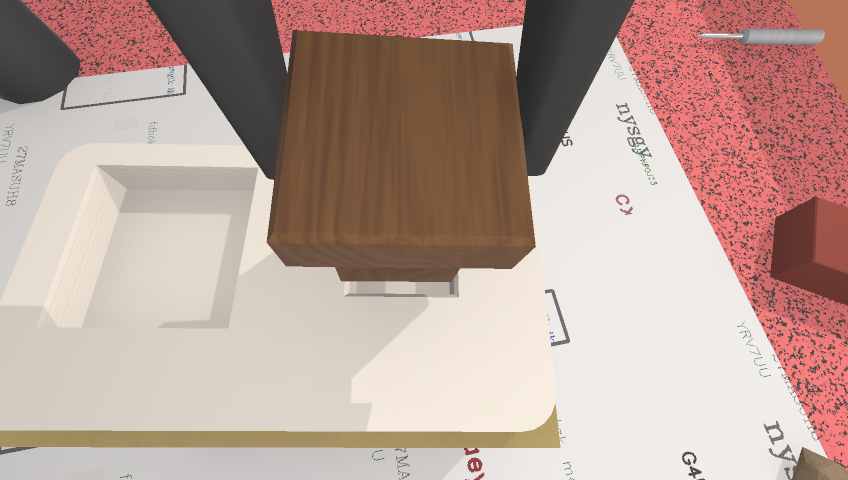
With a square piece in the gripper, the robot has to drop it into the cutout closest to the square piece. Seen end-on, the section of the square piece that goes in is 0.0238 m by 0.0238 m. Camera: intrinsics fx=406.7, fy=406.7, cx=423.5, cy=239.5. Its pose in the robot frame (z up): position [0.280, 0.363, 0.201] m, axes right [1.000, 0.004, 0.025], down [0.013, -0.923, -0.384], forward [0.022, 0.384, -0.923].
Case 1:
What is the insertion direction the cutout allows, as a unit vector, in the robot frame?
[0.00, 0.00, -1.00]

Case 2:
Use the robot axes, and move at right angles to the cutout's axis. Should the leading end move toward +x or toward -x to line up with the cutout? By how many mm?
+x, 1.1 mm

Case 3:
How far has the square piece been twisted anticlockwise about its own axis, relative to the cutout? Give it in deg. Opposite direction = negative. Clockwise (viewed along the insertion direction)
1

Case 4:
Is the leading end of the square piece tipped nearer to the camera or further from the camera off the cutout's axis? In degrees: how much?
further, 3 degrees

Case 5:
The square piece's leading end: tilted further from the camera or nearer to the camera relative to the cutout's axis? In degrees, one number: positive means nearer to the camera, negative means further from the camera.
-3

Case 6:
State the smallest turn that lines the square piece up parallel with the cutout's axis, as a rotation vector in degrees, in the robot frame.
[-3, -4, 0]

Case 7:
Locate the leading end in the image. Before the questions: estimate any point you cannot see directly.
(397, 230)

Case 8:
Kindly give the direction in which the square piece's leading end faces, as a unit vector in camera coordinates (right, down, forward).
[-0.09, 0.34, 0.94]

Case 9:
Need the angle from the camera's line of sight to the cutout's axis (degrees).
22 degrees

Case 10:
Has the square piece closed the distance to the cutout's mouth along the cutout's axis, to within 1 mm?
no

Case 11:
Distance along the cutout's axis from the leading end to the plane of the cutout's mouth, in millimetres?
7.3 mm

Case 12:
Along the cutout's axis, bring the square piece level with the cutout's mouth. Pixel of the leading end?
(398, 242)

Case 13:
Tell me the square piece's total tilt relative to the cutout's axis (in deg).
5 degrees

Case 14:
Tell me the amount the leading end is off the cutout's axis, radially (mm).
1.1 mm
